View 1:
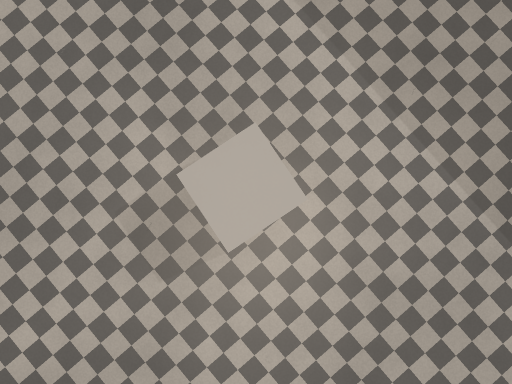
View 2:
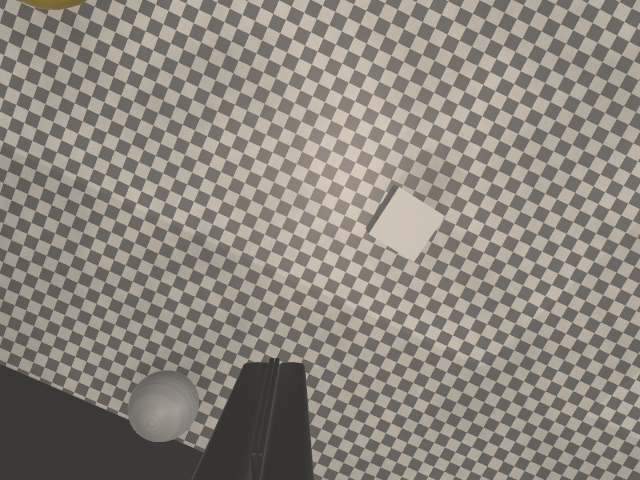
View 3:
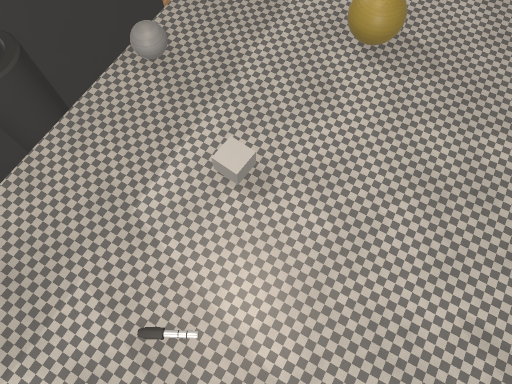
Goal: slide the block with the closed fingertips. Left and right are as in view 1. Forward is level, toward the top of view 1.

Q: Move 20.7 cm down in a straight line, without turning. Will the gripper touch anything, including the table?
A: No
